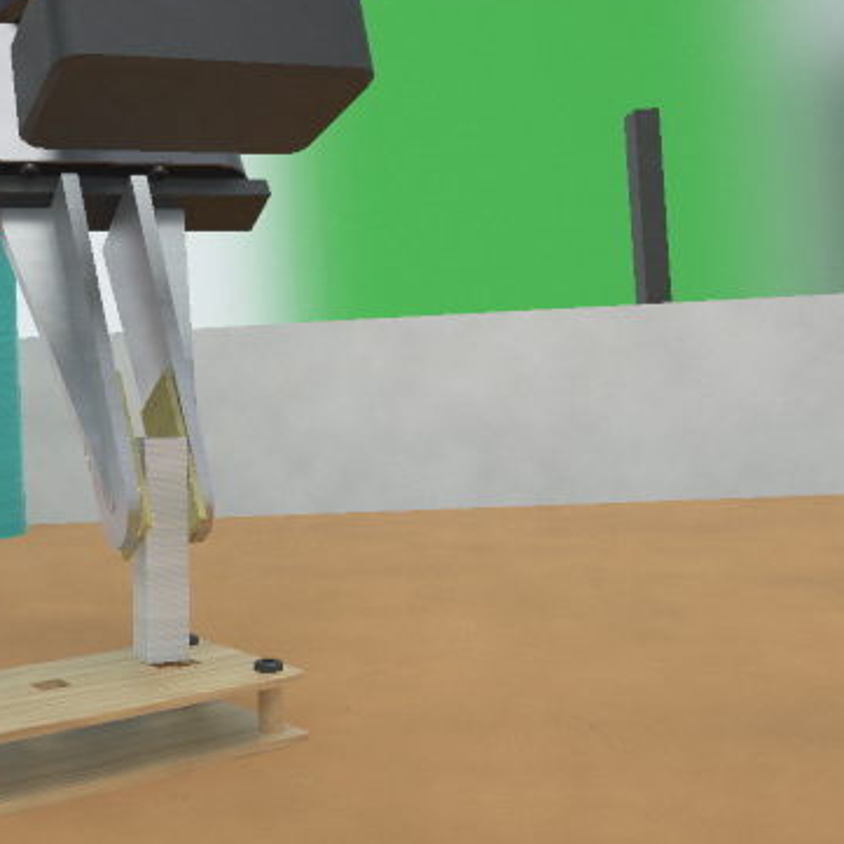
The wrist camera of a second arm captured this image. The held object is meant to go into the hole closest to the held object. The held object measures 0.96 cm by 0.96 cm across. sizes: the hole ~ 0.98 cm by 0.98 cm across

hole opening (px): (171, 662)
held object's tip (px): (161, 657)
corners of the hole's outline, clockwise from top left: (140, 662), (179, 655), (203, 663), (163, 670)
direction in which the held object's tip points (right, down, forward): [0.01, 1.00, -0.05]
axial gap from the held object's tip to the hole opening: 0 mm
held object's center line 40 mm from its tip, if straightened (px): (152, 473)
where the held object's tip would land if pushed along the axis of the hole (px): (161, 658)
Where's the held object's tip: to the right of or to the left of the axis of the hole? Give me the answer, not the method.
left
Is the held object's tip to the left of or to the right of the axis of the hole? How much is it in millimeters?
left, 2 mm
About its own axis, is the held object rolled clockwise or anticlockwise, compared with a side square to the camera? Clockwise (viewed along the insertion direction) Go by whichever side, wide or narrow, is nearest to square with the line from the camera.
anticlockwise
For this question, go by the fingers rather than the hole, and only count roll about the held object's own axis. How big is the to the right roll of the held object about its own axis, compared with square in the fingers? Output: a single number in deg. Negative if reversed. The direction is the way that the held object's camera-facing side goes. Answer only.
0
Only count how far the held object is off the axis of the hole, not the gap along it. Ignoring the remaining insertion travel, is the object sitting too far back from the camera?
Yes.
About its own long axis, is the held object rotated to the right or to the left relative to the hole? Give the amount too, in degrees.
left, 11°
